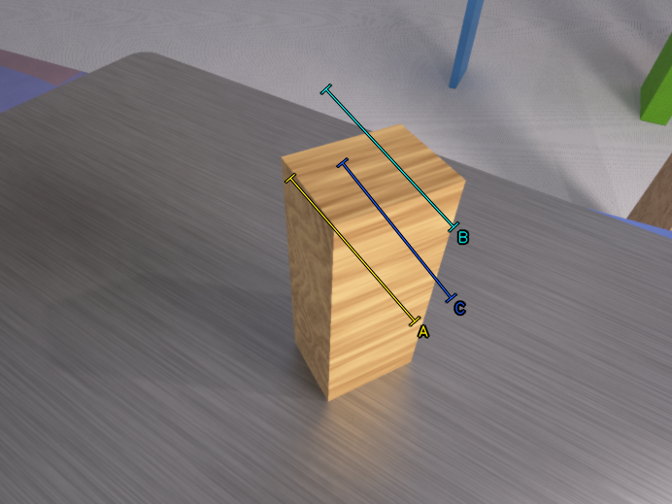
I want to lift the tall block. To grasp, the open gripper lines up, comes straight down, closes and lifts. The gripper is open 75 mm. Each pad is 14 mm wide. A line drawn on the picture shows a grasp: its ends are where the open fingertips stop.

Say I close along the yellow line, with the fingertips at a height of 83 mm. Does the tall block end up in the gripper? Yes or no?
Yes
